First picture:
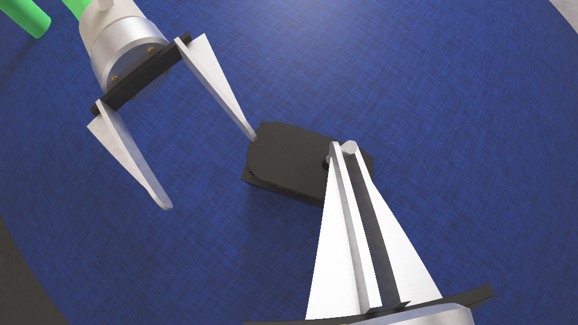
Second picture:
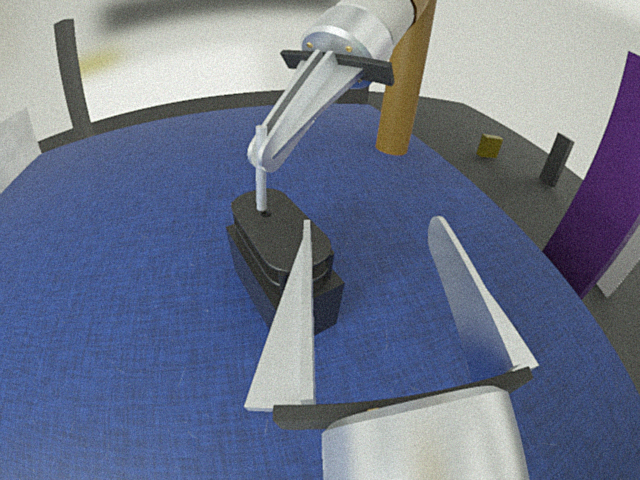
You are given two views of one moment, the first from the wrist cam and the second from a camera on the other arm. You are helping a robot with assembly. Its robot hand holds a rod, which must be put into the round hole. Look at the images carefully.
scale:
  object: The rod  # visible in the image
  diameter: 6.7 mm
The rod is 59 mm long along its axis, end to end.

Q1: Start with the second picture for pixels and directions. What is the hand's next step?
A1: Tilt the rod's top 3° left and 3° to the near side, pivoting on its tip. Move the rod 3.1 mm right and 0.8 mm to the far side. Then guide it straight in.

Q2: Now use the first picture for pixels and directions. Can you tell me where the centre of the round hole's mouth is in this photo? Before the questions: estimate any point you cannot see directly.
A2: (327, 164)

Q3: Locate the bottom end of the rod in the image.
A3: (330, 159)

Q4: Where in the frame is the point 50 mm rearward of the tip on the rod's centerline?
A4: (346, 149)

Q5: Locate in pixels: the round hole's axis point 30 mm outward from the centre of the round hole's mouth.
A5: (334, 157)

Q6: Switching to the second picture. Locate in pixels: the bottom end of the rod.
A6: (261, 208)

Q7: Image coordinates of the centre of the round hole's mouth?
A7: (266, 214)

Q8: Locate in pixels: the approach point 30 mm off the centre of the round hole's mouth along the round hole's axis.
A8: (263, 177)

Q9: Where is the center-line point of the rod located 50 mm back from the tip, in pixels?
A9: (261, 140)

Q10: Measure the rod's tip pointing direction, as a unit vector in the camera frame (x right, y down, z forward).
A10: [-0.10, 0.78, 0.62]

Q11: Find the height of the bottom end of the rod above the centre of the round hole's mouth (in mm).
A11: 6.4 mm

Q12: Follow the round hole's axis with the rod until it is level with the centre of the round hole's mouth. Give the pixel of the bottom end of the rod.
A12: (262, 215)

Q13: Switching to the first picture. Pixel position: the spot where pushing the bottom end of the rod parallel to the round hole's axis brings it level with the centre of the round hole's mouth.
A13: (329, 160)
